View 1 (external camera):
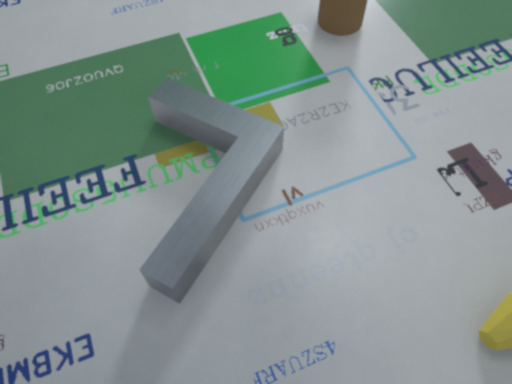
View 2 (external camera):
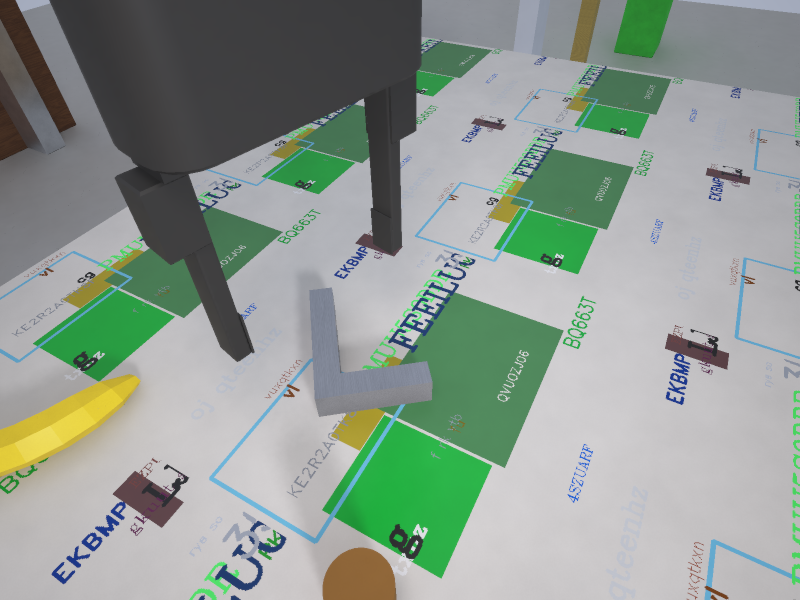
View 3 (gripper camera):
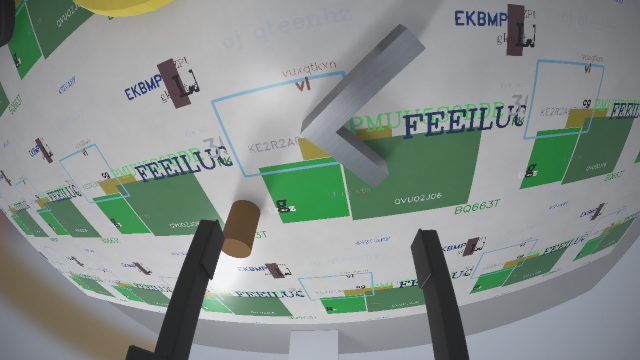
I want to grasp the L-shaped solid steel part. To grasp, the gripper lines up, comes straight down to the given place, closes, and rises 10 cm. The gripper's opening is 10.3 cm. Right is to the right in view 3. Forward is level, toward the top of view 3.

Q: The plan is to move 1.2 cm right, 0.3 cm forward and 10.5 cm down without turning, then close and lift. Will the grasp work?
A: Yes

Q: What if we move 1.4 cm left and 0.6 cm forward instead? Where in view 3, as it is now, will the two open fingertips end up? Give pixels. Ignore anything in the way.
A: [196, 220] and [392, 231]

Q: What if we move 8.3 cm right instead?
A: [378, 234] and [527, 230]
